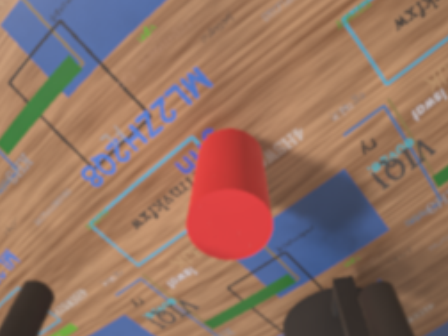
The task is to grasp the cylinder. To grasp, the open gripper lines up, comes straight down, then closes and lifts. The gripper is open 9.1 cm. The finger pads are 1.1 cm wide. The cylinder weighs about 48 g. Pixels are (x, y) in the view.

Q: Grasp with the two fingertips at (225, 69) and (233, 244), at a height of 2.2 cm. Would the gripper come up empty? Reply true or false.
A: false
